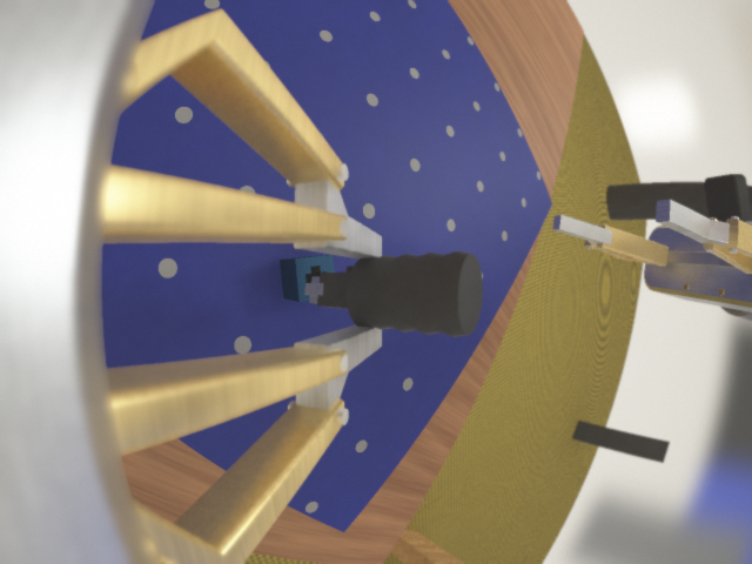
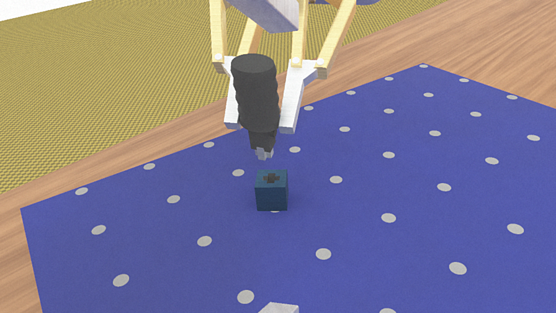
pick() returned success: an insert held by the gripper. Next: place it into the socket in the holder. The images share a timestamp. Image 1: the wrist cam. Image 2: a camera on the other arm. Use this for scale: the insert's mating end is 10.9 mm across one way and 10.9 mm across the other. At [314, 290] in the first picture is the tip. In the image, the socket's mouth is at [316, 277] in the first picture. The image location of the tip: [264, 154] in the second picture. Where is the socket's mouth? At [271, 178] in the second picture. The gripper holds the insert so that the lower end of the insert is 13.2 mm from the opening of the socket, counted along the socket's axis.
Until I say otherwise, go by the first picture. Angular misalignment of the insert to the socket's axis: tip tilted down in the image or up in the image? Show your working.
Tip at [314, 290]
50 mm back along its center line: [414, 292]
If it were straight, that would be at [390, 300]
The difference has a component of 9.4 px up in the image
At about 3.17 px/mm, that's 9.4 / 3.17 = 3.0 mm
Its rear end leans asin(3.0 / 50) = 3° that way, so its tip points down in the image
Final answer: Down

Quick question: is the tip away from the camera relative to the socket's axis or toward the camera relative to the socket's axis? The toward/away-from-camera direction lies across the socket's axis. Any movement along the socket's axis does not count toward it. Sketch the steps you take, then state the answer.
The first picture: tip at [314, 290], socket at [316, 277]
The second picture: tip at [264, 154], socket at [271, 178]
Let g be the gap along the axis, d the offset away from the first picture's camera, and s the offset downward in the first picture
s ≈ 5.7 mm
In the first picture it looks -0.5 mm out along the axis: 0.46 g + 0.89 d - 0.03 s = -0.5
In the second picture it looks 15.8 mm out along the axis: 0.81 g - 0.55 d + 0.2 s = 15.8
Solving: g = 13.2 mm, d = -7.2 mm
Final answer: Toward

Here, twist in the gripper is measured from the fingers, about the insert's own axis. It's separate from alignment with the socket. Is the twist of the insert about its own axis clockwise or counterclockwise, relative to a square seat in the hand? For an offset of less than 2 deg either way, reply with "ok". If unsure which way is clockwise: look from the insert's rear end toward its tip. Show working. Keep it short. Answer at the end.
Across its tip, its midline runs from [313, 302] to [316, 278]
Square in the fingers, that would run from [314, 302] to [314, 278]
So it's rolled about 8° clockwise
Final answer: Clockwise

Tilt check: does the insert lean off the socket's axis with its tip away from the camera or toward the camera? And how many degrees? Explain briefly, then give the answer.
If it were straight, the insert would be seen about 27° from end-on
It's seen about 40° from end-on
Its rear end leans 40 - 27 = 13° away from the camera, so its tip points toward the camera
Final answer: 13 deg toward

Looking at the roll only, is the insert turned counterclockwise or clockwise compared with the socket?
Clockwise

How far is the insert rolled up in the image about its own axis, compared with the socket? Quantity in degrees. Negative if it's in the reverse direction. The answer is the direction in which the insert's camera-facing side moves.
16

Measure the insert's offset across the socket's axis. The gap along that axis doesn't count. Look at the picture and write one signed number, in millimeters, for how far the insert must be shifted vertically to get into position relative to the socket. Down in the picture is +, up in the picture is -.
-5.7 mm

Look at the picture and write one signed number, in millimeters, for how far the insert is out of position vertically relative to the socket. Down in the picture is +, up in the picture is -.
+5.7 mm
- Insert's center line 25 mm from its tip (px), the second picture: [260, 125]
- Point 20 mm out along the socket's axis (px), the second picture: [268, 152]
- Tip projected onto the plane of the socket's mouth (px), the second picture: [266, 171]
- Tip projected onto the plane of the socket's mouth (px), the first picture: [301, 288]

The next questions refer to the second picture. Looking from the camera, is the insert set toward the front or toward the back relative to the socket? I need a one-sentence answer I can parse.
It is set toward the back.

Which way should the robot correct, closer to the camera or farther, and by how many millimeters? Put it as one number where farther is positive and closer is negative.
-8.7 mm
